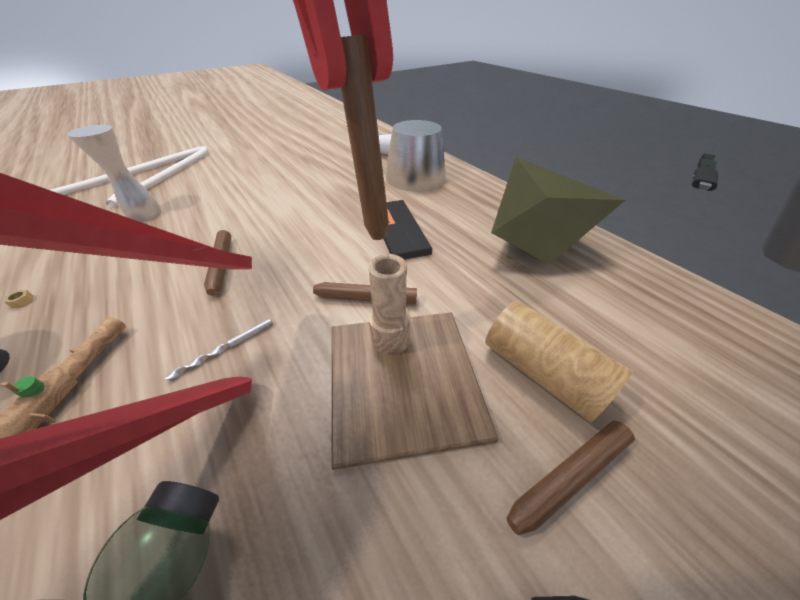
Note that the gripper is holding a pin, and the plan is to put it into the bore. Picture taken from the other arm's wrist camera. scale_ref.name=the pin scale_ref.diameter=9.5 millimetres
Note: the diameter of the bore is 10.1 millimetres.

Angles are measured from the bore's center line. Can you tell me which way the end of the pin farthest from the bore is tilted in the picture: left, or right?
Left

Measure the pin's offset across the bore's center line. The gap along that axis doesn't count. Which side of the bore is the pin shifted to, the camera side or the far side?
The far side, 7 mm.

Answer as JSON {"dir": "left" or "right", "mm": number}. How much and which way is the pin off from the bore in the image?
{"dir": "left", "mm": 3}

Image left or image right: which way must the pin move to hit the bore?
Image right

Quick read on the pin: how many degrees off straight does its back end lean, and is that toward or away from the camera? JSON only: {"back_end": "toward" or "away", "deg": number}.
{"back_end": "away", "deg": 7}

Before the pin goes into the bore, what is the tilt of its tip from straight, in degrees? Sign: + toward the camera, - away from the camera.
+7°

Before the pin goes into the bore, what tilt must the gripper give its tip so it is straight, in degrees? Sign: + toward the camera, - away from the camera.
-7°
